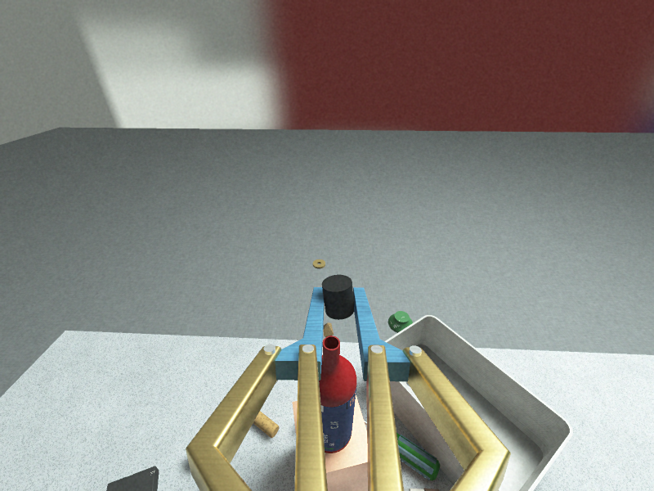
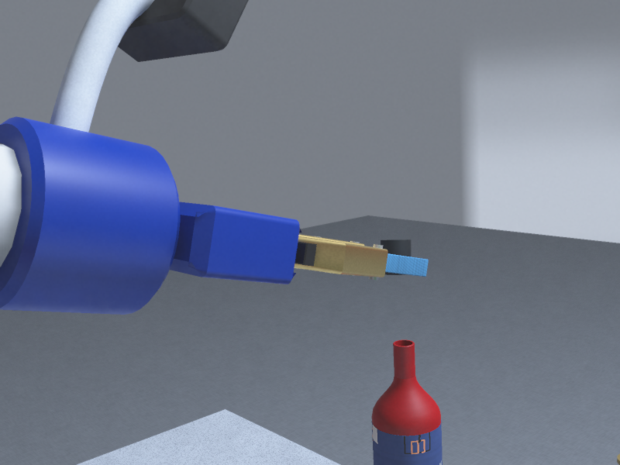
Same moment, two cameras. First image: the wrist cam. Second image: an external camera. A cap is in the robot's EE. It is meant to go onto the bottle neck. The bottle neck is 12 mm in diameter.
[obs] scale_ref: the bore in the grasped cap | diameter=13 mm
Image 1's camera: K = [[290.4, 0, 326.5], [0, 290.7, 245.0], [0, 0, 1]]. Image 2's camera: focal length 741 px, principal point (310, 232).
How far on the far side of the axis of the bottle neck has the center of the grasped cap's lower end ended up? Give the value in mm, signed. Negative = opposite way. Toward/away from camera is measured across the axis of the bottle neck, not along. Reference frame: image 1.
-9.7
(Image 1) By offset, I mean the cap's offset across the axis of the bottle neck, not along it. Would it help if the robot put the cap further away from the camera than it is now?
Yes
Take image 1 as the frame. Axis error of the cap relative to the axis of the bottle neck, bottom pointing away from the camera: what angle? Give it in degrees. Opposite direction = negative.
-9
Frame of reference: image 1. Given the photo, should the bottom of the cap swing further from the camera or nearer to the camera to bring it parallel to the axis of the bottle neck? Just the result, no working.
Further
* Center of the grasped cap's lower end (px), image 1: (339, 310)
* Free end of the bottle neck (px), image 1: (331, 342)
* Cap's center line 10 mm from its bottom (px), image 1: (338, 295)
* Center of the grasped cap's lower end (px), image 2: (396, 274)
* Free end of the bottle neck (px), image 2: (403, 343)
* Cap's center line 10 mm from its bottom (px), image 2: (395, 255)
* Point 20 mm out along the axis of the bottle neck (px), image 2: (402, 308)
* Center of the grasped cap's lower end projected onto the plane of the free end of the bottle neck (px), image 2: (398, 349)
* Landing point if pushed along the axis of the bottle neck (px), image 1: (338, 355)
